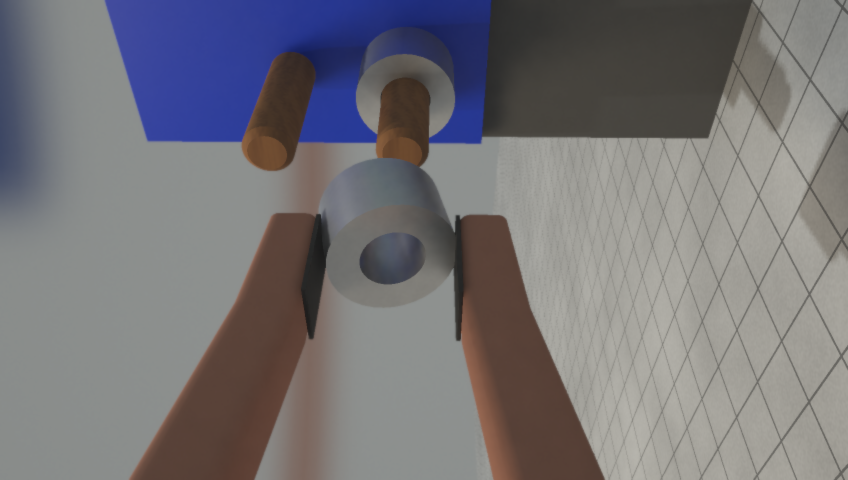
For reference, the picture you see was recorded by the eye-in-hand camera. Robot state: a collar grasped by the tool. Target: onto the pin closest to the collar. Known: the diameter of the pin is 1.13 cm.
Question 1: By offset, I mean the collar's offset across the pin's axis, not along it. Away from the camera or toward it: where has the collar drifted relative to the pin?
Away from it
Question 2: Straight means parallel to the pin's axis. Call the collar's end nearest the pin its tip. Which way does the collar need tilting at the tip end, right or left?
Right
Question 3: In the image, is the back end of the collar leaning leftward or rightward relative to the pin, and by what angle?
Rightward, 12°
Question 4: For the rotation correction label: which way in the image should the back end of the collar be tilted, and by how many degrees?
Left, 12°
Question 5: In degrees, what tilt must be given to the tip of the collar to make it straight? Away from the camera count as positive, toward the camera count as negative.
-3°
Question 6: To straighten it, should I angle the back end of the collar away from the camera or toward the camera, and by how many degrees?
Away from the camera, 3 degrees
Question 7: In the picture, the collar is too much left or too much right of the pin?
Too much left
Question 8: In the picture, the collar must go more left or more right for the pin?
More right
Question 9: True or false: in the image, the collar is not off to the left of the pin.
False
